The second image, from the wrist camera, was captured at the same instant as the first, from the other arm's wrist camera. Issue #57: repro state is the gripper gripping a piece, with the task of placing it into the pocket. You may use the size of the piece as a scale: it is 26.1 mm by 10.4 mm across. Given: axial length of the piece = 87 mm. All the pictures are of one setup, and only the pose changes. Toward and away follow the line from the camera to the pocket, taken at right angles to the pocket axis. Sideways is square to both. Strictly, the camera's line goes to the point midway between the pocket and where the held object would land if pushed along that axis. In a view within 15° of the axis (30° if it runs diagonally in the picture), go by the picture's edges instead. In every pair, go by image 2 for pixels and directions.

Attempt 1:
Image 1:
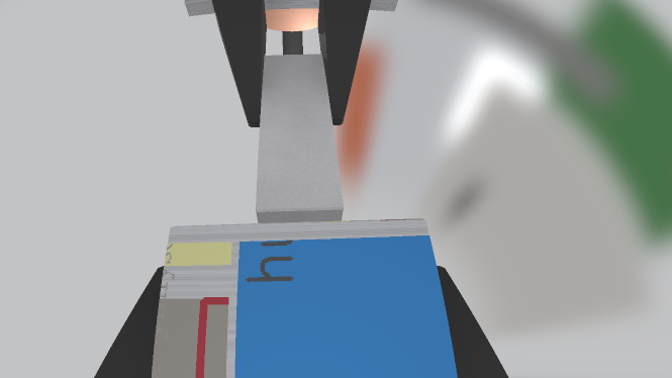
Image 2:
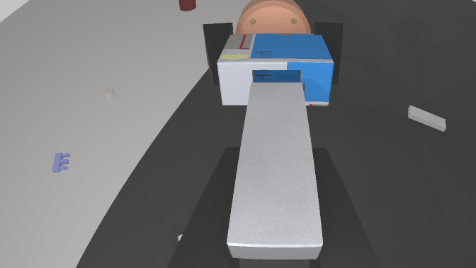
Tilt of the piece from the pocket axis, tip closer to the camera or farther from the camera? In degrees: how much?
0°

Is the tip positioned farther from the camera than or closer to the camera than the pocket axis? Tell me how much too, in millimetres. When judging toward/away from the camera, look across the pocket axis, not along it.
0.0 mm
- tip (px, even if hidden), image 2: (276, 90)
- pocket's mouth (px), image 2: (276, 79)
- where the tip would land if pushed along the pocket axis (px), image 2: (276, 79)
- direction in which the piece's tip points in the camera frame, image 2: [0.03, -0.62, 0.79]

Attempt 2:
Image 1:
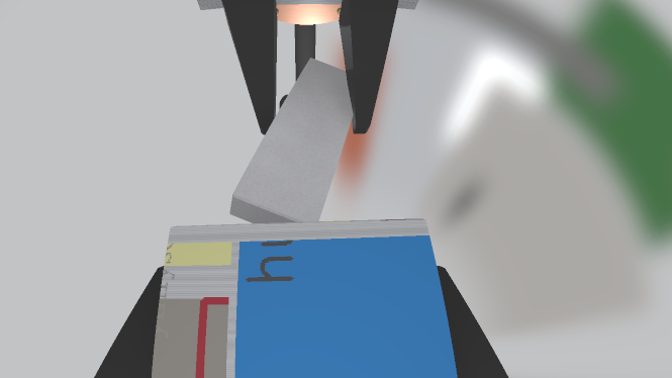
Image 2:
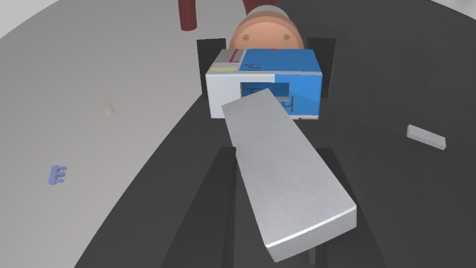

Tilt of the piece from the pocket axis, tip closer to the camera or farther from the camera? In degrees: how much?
farther, 7°

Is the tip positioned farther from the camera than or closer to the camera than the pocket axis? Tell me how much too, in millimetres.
farther, 4.0 mm
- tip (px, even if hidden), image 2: (247, 104)
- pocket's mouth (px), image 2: (264, 91)
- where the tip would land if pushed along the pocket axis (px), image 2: (249, 95)
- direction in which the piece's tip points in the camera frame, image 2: [-0.28, -0.46, 0.84]

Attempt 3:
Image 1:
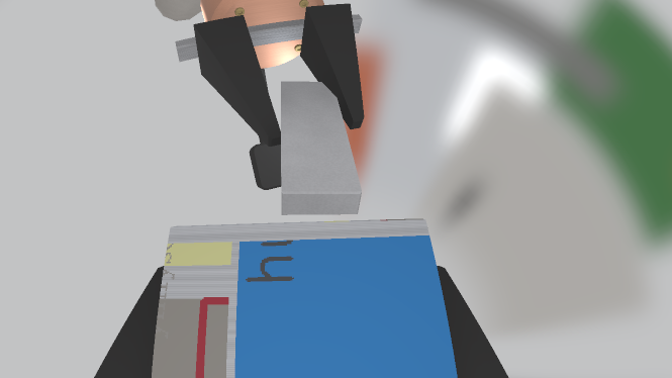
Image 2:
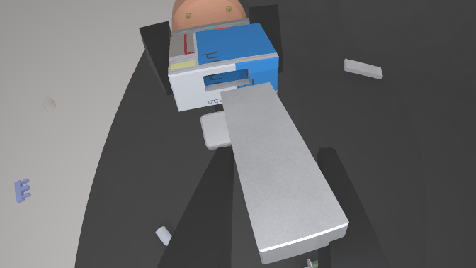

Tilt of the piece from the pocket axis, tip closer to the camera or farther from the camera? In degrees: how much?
farther, 11°

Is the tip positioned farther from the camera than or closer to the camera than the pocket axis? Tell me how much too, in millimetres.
closer, 3.1 mm
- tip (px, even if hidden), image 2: (246, 95)
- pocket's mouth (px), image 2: (227, 80)
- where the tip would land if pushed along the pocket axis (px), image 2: (238, 72)
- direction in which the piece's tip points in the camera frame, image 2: [-0.26, -0.57, 0.78]

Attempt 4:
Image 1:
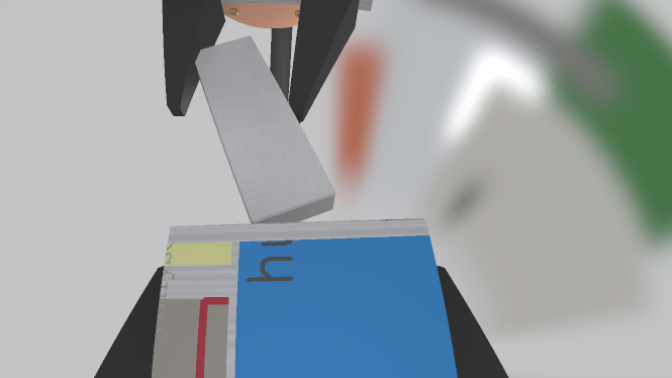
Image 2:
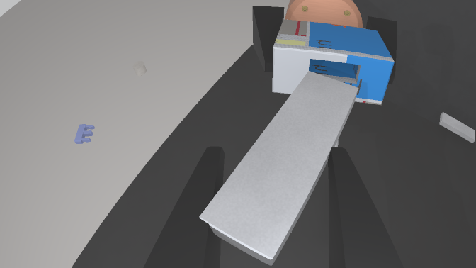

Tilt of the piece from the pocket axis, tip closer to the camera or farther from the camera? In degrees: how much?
closer, 2°

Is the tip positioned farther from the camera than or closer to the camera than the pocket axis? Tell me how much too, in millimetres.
farther, 1.9 mm
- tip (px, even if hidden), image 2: (332, 86)
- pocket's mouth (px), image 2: (334, 71)
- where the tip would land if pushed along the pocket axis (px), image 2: (331, 74)
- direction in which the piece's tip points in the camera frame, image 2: [0.49, -0.64, 0.59]

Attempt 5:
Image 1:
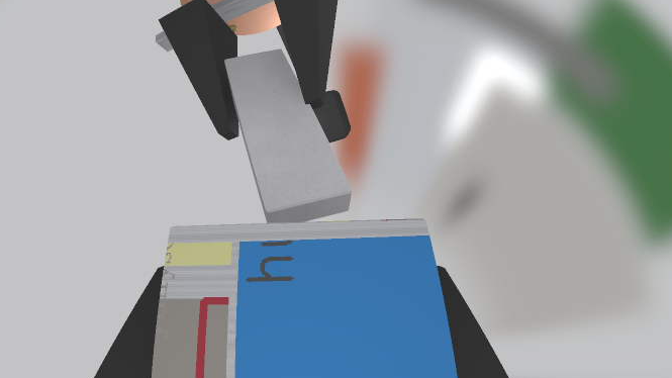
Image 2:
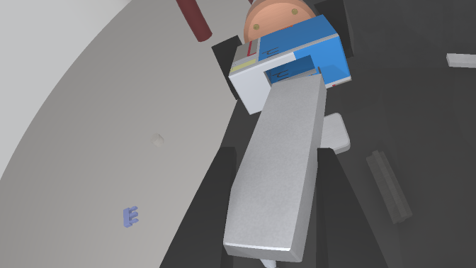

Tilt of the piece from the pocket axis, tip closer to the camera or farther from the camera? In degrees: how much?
closer, 2°

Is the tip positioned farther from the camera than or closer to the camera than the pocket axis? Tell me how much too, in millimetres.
farther, 2.5 mm
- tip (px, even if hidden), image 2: (299, 86)
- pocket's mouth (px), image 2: (290, 72)
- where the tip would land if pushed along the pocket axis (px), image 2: (297, 74)
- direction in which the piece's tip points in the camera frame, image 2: [0.23, -0.66, 0.72]

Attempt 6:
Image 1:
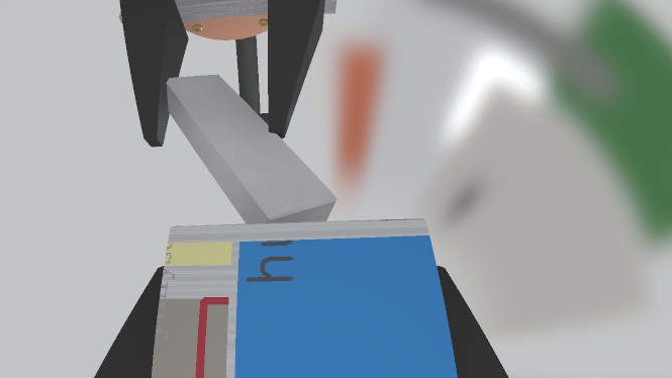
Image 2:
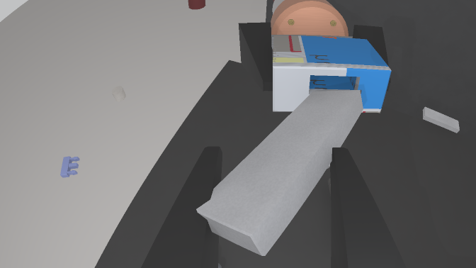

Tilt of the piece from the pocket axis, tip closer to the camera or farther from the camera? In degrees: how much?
farther, 15°

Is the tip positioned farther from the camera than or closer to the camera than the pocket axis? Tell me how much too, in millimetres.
farther, 2.0 mm
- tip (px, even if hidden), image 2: (338, 99)
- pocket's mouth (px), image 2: (334, 85)
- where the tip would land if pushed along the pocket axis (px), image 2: (334, 88)
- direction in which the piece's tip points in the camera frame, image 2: [0.56, -0.51, 0.65]
